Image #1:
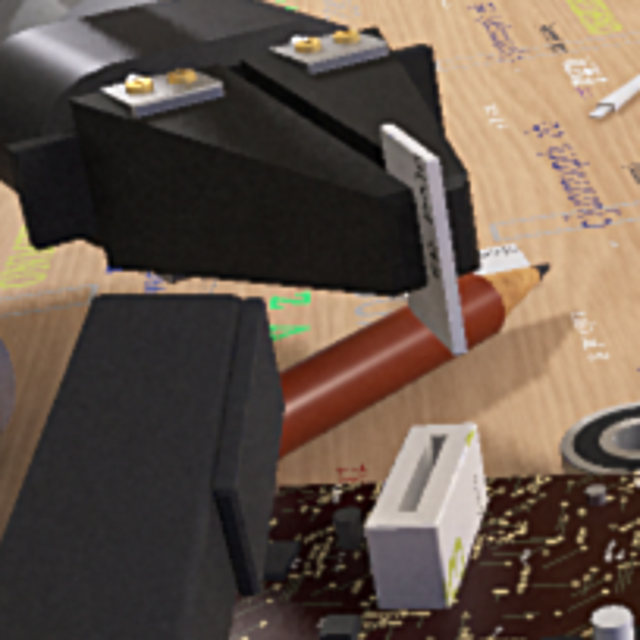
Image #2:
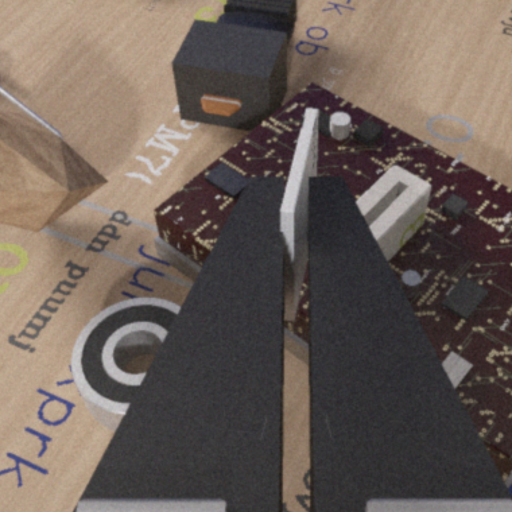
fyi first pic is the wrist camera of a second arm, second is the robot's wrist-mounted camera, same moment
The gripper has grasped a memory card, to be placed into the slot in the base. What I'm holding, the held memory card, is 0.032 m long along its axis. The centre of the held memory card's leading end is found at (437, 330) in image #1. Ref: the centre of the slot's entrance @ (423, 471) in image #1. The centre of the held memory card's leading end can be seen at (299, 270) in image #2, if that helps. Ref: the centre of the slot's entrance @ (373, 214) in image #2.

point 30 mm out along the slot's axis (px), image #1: (393, 286)
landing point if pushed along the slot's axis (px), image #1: (446, 390)
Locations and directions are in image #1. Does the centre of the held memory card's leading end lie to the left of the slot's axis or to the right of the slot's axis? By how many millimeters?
5.5 mm right
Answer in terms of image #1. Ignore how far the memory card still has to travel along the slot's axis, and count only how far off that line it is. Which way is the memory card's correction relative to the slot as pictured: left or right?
Left
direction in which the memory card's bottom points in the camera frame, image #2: [0.00, 0.63, 0.78]
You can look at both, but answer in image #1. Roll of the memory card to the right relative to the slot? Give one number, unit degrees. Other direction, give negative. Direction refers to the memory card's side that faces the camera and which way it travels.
29
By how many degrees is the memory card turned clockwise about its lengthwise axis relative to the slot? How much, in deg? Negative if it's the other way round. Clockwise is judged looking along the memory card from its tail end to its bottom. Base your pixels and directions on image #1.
-29
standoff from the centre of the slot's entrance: 10.8 mm
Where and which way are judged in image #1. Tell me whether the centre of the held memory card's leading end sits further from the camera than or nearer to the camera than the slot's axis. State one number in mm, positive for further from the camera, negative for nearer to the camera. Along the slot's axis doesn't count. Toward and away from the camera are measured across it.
28.4
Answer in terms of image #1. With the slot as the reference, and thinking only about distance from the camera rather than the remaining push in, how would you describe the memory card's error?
Further from the camera than the target
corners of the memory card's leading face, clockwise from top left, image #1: (408, 309), (420, 306), (467, 353), (454, 356)
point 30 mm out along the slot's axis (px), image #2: (385, 116)
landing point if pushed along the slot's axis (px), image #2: (299, 300)
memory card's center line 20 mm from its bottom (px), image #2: (300, 204)
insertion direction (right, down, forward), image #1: [0.11, 0.91, 0.40]
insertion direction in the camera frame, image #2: [0.00, 0.63, 0.78]
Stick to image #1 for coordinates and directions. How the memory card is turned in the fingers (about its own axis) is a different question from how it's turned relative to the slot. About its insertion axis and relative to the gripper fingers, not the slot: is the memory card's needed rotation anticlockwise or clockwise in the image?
anticlockwise
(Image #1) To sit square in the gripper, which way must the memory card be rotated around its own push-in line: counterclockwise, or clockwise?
It must be rotated counterclockwise, by 10 degrees.
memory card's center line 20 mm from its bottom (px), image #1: (419, 214)
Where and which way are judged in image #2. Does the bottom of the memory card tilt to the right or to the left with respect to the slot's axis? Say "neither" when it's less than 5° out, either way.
neither
